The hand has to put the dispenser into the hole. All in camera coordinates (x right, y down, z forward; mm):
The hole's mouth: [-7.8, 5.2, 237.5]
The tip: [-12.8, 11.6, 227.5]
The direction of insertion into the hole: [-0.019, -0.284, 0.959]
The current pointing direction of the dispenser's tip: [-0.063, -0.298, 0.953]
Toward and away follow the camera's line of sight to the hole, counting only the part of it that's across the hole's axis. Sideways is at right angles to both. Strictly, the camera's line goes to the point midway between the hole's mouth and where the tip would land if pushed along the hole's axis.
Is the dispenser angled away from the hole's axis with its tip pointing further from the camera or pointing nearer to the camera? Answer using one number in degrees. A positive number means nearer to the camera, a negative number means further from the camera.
1

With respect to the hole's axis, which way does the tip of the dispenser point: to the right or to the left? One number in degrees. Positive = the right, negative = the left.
-3

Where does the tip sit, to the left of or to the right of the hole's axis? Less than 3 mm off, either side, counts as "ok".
Left

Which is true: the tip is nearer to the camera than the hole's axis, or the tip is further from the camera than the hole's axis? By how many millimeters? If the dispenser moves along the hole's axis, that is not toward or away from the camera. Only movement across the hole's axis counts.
3.7 mm further
